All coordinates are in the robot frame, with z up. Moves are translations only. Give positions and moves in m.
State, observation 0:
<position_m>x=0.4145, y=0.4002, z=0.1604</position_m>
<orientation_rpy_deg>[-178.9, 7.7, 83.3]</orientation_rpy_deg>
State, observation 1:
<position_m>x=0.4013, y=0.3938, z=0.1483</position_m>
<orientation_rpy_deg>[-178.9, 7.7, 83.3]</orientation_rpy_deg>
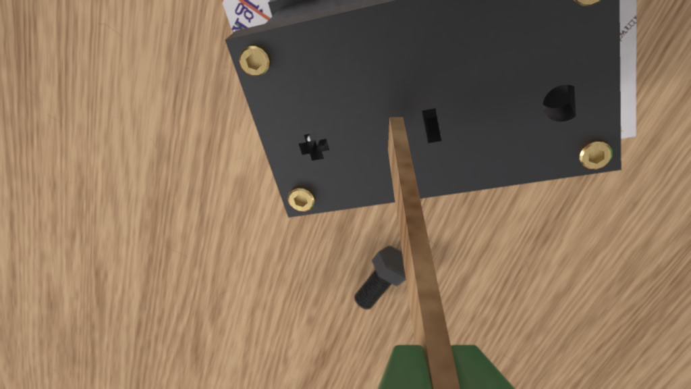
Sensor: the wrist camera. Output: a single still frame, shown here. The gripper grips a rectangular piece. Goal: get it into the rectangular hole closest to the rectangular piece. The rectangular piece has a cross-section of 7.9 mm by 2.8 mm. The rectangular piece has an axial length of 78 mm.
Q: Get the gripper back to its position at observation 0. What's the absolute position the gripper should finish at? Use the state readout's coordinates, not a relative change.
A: x=0.4145, y=0.4002, z=0.1604

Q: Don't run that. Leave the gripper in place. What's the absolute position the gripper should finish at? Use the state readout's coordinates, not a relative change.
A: x=0.4013, y=0.3938, z=0.1483
